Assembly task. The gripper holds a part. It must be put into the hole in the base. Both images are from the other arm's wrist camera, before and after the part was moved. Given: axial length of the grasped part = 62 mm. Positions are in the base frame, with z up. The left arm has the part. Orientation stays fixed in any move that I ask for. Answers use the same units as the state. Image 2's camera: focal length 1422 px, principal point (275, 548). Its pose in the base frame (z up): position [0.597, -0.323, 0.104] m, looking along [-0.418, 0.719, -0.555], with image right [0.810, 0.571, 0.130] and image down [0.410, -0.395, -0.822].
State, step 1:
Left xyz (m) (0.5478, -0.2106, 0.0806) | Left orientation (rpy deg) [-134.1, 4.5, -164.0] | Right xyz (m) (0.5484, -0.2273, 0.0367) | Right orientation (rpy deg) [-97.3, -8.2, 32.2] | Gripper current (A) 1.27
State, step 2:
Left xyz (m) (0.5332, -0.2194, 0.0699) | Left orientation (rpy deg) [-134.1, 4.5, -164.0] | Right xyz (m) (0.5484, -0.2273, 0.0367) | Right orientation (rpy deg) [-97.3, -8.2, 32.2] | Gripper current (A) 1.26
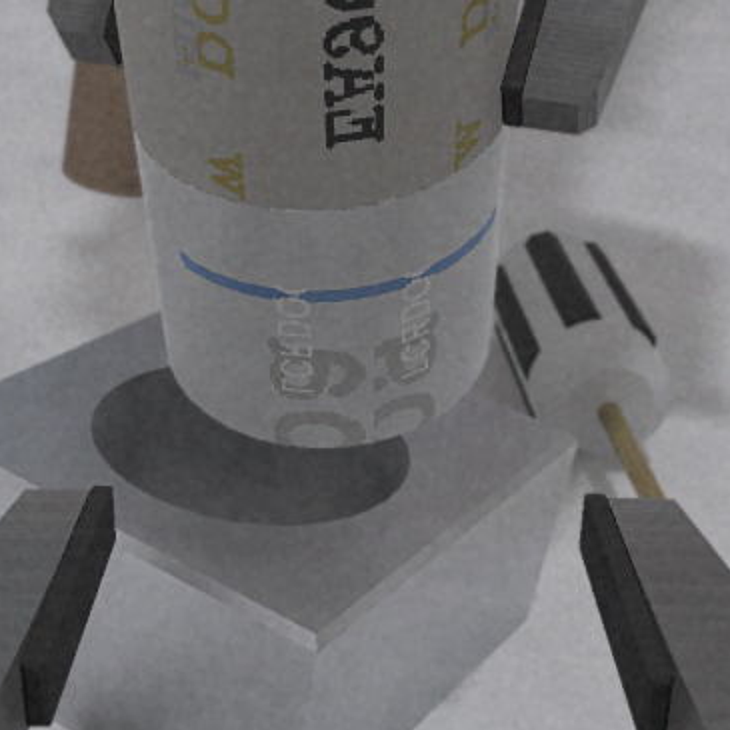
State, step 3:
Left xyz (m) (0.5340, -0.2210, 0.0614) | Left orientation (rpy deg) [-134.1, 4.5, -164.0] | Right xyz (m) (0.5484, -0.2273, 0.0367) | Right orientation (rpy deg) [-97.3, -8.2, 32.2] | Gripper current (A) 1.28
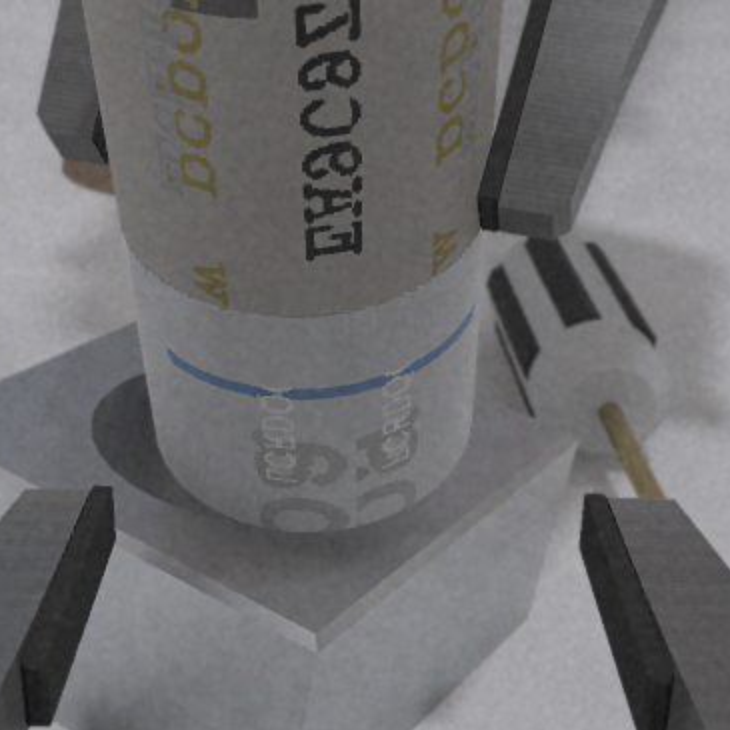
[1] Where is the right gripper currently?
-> (0.5484, -0.2273, 0.0367)
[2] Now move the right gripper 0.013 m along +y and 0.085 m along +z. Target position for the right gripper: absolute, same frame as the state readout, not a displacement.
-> (0.5484, -0.2143, 0.1217)
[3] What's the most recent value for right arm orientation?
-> [-97.3, -8.2, 32.2]
